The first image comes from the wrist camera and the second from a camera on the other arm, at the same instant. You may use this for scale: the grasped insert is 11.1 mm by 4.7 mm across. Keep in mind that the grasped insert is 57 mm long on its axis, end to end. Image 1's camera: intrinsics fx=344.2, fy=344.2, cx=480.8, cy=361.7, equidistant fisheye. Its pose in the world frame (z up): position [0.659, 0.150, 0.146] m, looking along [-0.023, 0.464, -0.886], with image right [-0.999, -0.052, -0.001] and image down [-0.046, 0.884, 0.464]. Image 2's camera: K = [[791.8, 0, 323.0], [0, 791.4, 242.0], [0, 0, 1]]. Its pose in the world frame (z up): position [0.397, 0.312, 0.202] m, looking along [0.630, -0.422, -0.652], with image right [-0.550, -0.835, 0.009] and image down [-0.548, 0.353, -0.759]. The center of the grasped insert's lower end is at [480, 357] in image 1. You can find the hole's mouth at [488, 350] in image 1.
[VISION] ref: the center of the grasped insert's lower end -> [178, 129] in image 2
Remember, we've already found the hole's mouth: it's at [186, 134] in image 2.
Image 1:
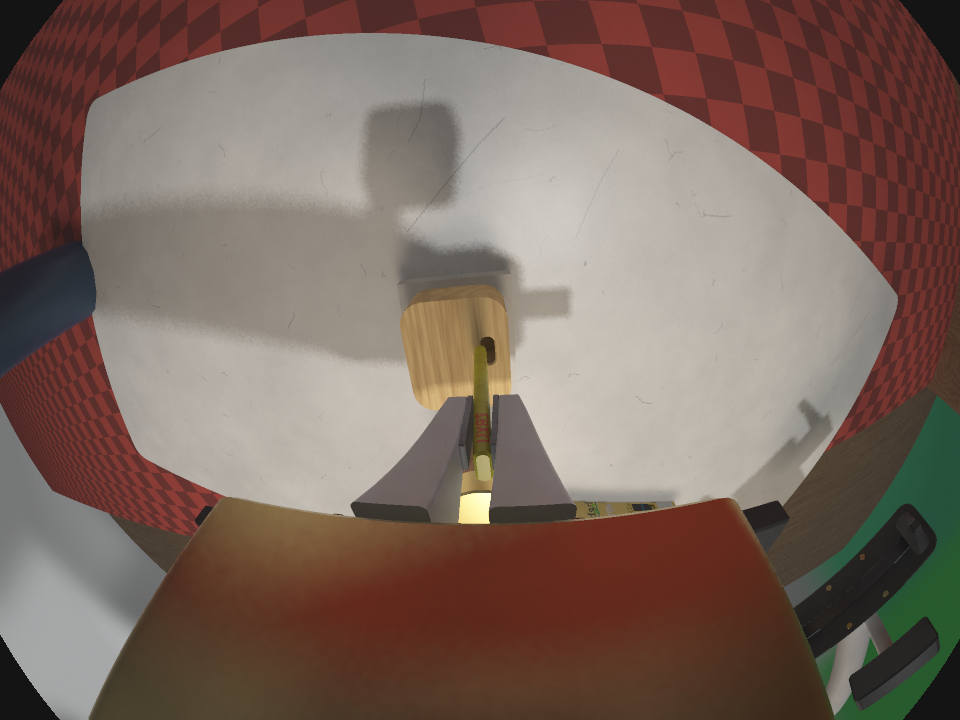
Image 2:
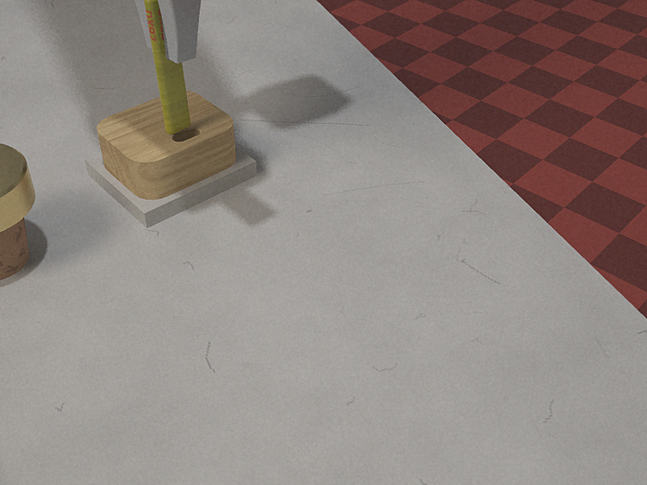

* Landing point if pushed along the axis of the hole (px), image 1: [480, 355]
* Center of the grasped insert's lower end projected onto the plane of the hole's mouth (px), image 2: [179, 132]

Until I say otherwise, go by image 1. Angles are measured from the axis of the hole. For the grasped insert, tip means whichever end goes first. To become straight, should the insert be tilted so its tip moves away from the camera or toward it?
It should be tilted so its tip moves away from the camera.

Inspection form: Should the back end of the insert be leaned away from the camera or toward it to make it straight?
The back end should be leaned 1.8° toward the camera.
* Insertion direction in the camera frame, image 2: [-0.01, 0.76, 0.65]
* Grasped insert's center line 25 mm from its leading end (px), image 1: [481, 394]
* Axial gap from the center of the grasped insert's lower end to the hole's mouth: 0.2 cm

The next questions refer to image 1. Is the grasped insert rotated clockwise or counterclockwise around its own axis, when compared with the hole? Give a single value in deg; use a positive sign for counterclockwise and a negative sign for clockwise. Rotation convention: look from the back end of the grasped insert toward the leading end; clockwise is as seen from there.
0.0
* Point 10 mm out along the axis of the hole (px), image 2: [184, 113]
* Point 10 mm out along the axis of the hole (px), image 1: [488, 363]

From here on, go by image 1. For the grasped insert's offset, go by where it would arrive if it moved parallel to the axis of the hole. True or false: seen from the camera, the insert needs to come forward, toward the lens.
True

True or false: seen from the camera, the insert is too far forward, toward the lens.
False
